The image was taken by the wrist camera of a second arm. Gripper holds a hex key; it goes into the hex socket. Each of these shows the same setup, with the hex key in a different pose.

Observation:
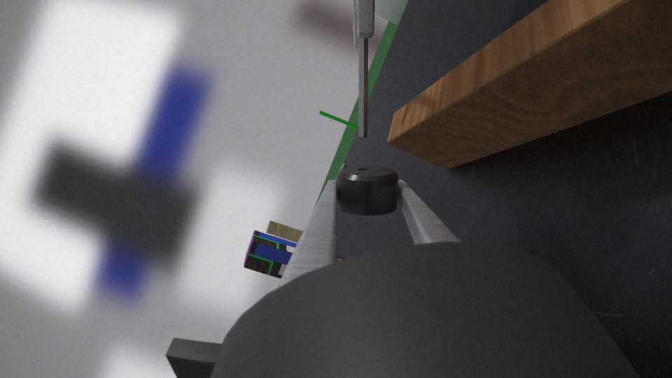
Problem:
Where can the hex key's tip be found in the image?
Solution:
[363, 137]

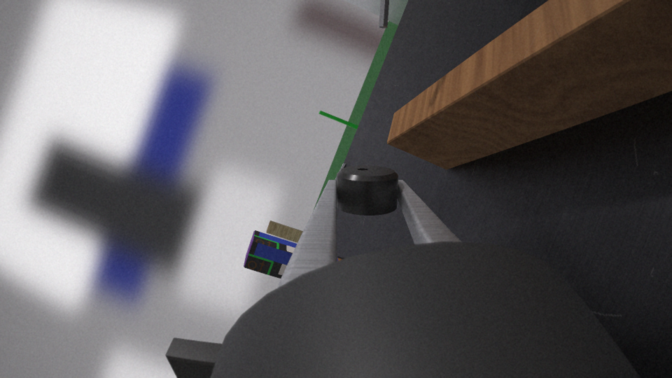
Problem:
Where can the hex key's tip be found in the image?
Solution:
[383, 27]

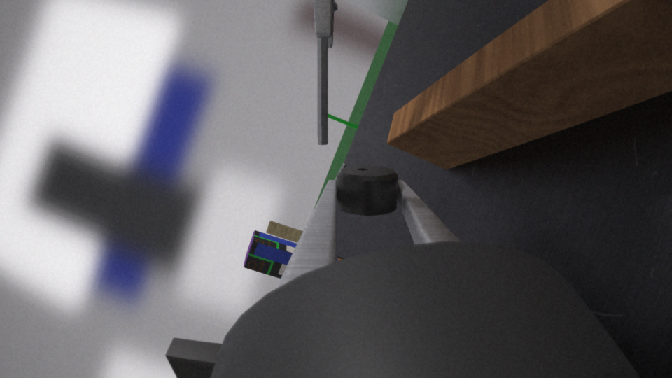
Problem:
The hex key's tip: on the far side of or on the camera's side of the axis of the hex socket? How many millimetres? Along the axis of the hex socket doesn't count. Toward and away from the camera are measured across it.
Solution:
Camera's side, 10.2 mm
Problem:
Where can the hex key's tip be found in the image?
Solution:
[322, 144]

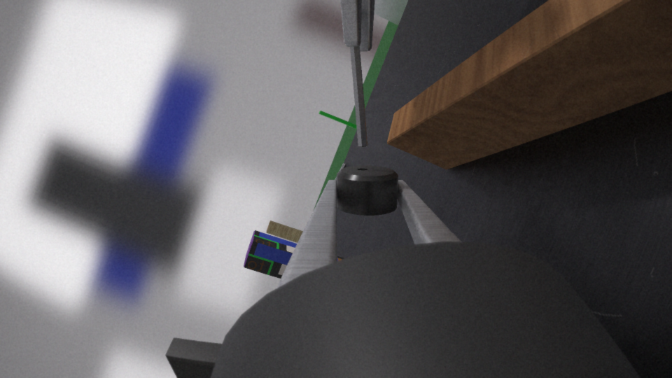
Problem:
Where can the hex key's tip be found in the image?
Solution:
[362, 146]
